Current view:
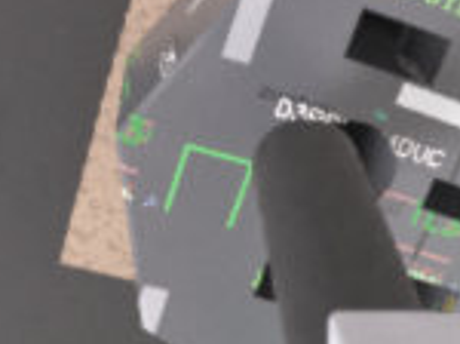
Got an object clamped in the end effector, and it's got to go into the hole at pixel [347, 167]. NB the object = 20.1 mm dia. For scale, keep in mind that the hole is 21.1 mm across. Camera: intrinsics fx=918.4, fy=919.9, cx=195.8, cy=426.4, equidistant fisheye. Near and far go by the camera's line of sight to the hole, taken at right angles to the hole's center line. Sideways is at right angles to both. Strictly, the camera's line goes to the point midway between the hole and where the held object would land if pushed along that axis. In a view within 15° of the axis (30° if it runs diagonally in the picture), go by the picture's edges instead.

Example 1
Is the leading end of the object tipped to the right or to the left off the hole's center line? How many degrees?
0 degrees
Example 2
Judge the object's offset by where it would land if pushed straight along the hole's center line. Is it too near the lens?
Yes
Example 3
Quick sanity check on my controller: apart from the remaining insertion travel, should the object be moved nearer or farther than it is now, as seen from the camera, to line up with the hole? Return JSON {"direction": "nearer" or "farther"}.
{"direction": "farther"}
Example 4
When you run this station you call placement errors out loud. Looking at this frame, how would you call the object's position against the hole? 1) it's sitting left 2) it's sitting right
1
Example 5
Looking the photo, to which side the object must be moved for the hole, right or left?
Right
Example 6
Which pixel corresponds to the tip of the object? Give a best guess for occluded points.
(303, 163)
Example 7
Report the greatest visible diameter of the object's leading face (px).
87 px
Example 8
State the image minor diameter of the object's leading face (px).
78 px
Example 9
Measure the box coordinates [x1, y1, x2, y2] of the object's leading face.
[260, 123, 346, 201]
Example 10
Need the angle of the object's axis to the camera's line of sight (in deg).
26 degrees
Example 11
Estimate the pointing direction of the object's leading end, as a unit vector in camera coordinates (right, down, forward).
[-0.03, -0.66, 0.75]
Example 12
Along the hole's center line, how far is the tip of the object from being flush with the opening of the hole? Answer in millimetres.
14.5 mm
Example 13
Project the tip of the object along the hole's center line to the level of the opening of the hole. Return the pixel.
(294, 134)
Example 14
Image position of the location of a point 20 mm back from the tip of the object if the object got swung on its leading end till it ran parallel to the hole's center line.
(317, 210)
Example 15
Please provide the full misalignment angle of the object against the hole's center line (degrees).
1 degree
